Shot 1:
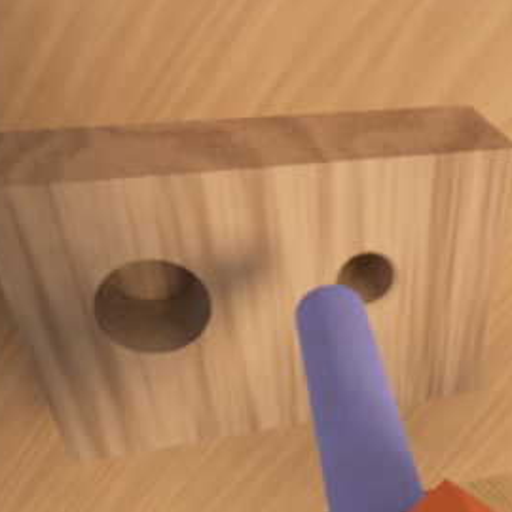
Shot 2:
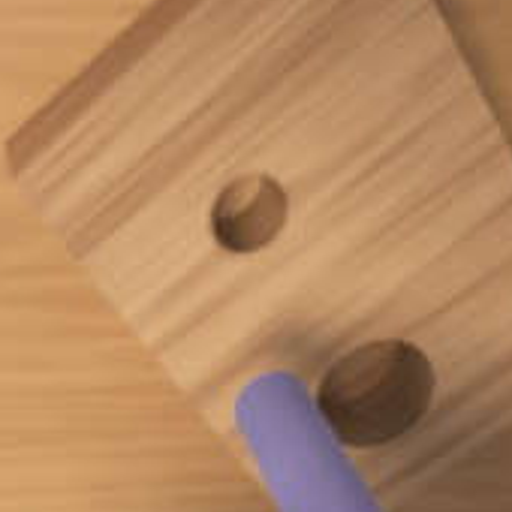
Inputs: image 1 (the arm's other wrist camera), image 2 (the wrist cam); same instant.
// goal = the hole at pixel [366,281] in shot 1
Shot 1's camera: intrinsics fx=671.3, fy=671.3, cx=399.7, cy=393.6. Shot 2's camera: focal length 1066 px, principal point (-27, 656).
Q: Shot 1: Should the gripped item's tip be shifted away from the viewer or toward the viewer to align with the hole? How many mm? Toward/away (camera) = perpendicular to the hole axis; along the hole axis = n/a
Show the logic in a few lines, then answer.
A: Shot 1: tip at (330, 315), hole at (366, 281)
Shot 2: tip at (270, 404), hole at (251, 216)
Let g be the gap along the axis, d the offset away from shot 1's camera, and s the offset to the right in shot 1
s ≈ -6.5 mm
In shot 1 it looks 1.5 mm out along the axis: 0.57 g + 0.82 d + 0.04 s = 1.5
In shot 2 it looks -10.7 mm across the axis (right is positive): 0.94 d - 0.33 s = -10.7
Solving: g = 22.7 mm, d = -13.7 mm
Answer: Away, 13.7 mm
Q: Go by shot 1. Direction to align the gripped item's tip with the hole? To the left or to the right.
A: Right
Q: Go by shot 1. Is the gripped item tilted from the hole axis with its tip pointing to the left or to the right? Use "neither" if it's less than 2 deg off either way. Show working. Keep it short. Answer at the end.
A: Tip at (330, 315)
30 mm back along its center line: (376, 500)
If it were straight, that would be at (408, 497)
The difference has a component of 29.4 px to the left
At about 11.18 px/mm, that's 29.4 / 11.18 = 2.6 mm
Its tail end leans asin(2.6 / 30) = 5° that way, so its tip points to the right
Answer: Right
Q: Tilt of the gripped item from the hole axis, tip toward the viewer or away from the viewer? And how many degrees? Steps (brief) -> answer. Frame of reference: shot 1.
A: If it were straight, the gripped item would be seen about 36° from end-on
It's seen about 34° from end-on
Its tail end leans 36 - 34 = 2° toward the viewer, so its tip points away from the viewer
Answer: Away, 2 deg
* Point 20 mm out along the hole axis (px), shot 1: (405, 355)
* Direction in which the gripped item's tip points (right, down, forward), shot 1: [-0.21, -0.64, 0.74]
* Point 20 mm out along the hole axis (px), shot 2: (291, 268)
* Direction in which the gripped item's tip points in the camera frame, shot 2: [-0.08, -0.68, 0.73]
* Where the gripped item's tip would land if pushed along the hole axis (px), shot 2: (230, 332)
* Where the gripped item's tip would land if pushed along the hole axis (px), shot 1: (294, 230)
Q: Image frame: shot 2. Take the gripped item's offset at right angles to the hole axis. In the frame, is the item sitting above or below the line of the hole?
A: Below
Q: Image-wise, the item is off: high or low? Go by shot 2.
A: Low
